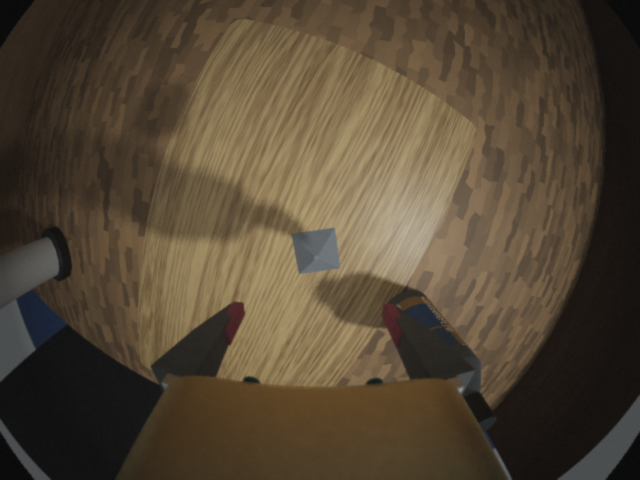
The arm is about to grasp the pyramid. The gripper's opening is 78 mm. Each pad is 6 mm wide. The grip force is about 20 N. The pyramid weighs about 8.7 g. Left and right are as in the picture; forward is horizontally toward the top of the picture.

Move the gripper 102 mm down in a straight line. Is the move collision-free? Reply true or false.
false
